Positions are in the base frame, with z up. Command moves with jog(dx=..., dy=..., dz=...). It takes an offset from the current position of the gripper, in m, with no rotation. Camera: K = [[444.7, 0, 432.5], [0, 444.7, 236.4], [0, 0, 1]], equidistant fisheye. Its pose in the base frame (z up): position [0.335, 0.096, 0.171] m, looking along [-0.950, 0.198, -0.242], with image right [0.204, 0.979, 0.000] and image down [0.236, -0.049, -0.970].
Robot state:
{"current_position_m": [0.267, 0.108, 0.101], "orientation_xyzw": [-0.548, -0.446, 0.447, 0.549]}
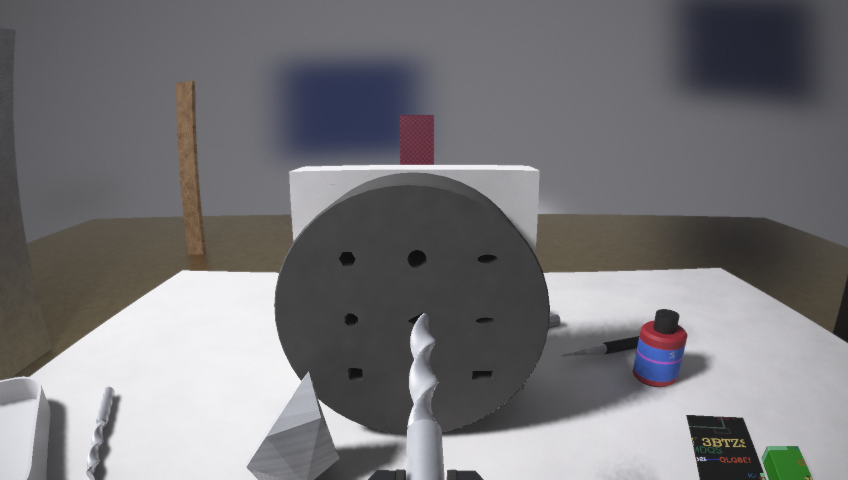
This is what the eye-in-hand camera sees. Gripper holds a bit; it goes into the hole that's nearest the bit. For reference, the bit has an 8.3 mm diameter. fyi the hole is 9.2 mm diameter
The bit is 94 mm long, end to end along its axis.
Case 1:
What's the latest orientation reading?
[-0.548, -0.446, 0.447, 0.549]
